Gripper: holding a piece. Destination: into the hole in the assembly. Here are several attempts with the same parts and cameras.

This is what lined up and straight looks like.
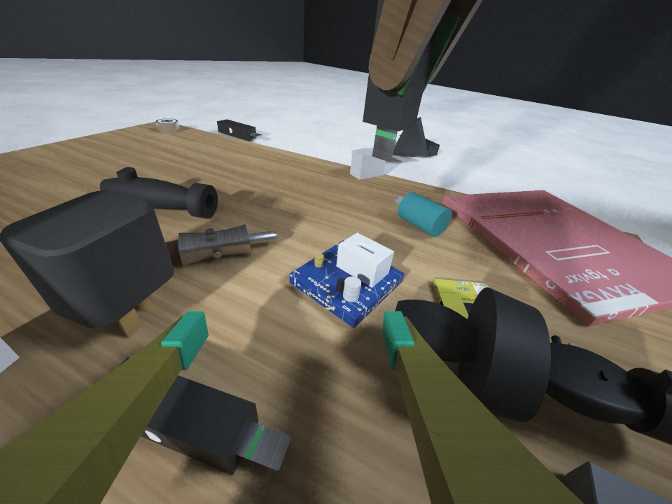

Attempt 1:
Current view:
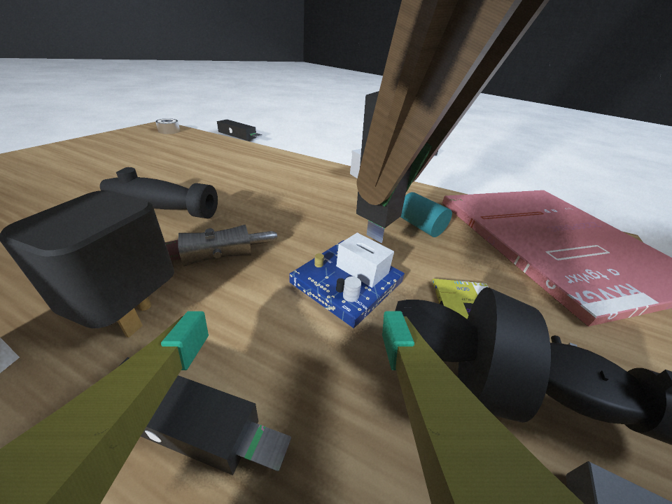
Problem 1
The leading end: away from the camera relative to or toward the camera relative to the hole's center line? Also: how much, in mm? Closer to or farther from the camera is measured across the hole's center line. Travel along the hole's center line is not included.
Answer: Toward, 1.5 mm
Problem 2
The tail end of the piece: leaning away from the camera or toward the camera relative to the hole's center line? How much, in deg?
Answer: Toward, 6°
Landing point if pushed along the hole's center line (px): (372, 250)

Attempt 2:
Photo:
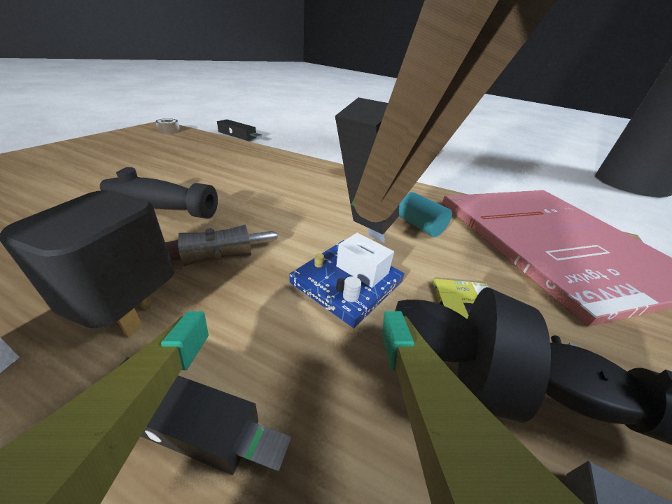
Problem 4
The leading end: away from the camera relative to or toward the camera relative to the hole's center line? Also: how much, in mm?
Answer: Toward, 1.8 mm
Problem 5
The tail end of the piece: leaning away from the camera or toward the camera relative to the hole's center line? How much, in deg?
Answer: Toward, 18°
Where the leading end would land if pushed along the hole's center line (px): (374, 251)

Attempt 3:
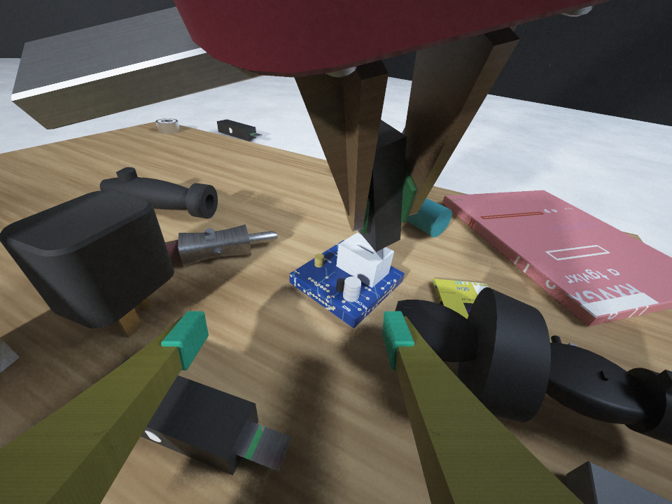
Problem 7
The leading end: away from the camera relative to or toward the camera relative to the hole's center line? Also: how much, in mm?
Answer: Toward, 3.7 mm
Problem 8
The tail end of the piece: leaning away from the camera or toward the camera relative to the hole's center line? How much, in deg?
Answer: Toward, 16°
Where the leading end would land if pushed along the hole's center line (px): (378, 254)

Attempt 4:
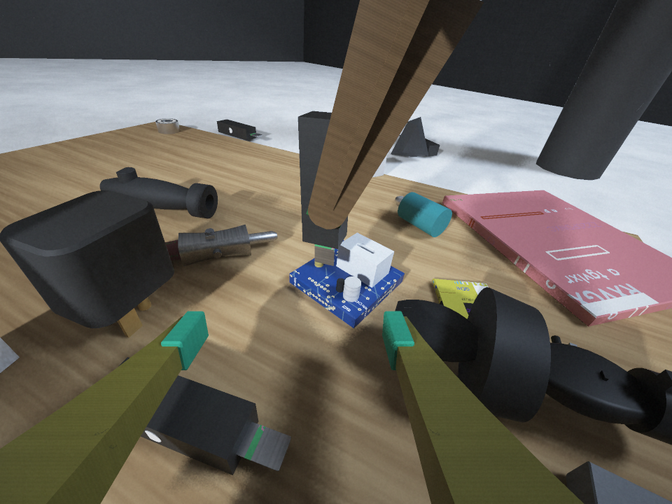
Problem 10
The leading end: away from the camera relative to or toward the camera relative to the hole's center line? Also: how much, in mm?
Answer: Toward, 15.6 mm
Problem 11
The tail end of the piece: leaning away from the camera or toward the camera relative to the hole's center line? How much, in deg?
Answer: Away, 2°
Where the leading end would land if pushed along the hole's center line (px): (324, 263)

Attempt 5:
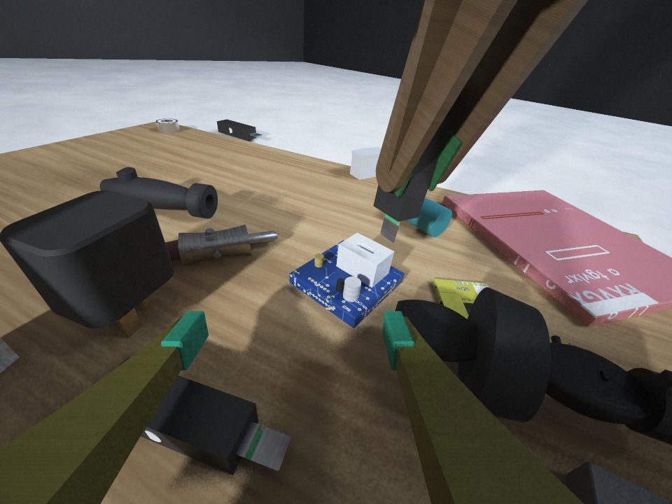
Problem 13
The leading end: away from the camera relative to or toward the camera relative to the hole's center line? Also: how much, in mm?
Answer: Toward, 4.0 mm
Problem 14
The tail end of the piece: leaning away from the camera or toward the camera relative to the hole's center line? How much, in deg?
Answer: Away, 5°
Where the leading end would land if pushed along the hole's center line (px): (383, 256)

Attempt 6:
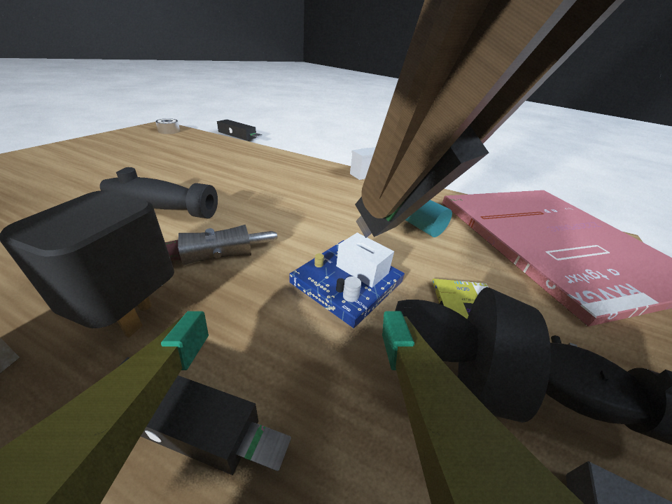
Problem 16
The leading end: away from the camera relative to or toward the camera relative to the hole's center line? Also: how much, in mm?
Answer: Toward, 5.6 mm
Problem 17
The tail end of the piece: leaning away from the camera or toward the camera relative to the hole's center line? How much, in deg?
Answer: Toward, 28°
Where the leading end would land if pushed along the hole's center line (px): (358, 253)

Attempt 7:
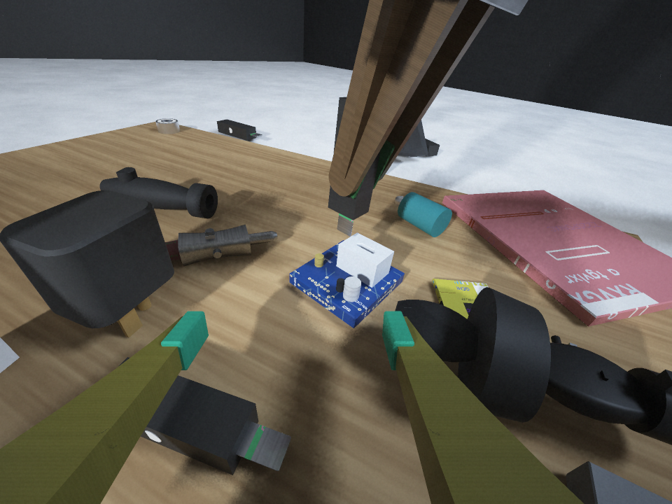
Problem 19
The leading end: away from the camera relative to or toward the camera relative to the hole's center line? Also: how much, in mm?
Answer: Away, 6.6 mm
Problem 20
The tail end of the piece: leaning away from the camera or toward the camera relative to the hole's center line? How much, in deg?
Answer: 0°
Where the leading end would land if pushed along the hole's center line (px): (344, 236)
